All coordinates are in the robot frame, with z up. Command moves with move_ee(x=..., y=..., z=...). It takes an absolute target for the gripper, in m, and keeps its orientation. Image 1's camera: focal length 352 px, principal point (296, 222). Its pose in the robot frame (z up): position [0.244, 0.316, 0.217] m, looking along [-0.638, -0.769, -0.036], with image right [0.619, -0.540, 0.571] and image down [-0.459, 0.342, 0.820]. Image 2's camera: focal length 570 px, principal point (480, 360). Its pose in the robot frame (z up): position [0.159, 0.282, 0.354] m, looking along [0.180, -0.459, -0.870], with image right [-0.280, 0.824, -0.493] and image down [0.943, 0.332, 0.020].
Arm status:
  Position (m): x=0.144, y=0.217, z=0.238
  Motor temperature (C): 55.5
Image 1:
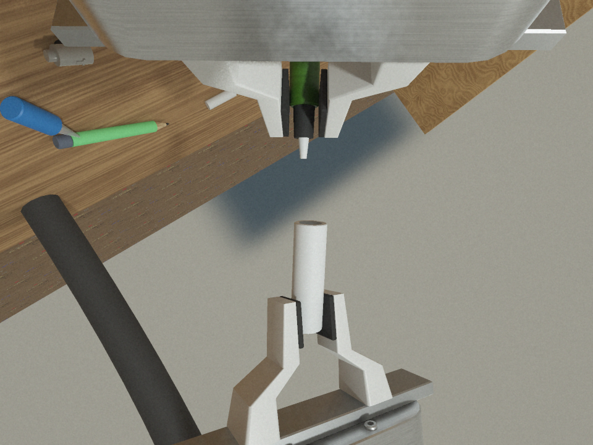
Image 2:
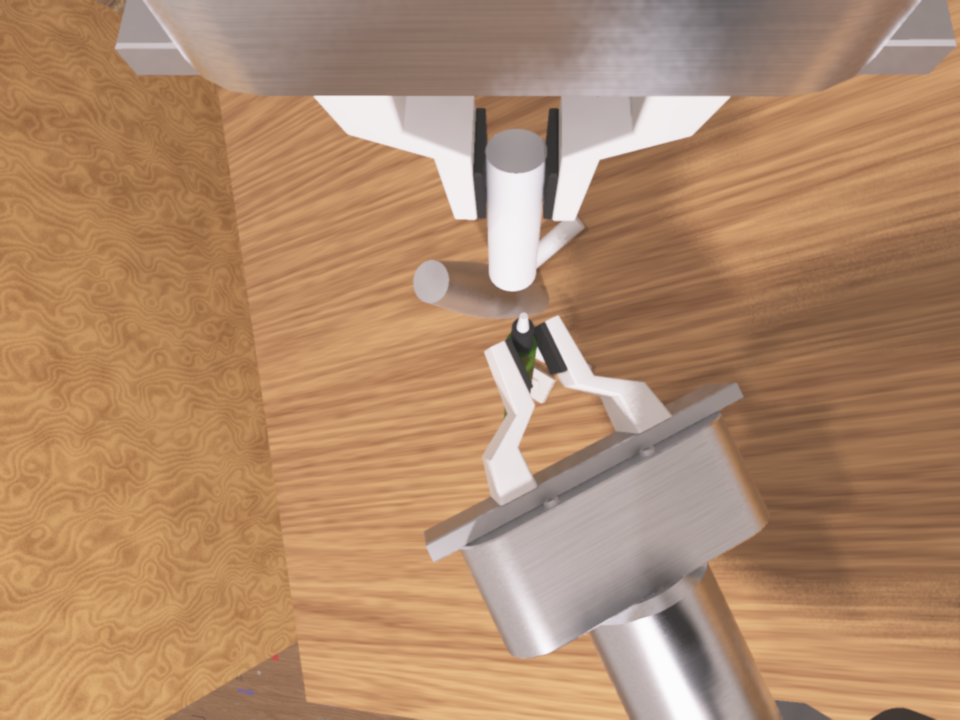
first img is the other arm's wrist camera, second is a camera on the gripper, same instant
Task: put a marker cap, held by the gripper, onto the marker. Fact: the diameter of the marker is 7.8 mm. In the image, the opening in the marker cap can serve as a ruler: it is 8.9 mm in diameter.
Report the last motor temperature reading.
55.5 C
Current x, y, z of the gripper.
x=0.144, y=0.217, z=0.238
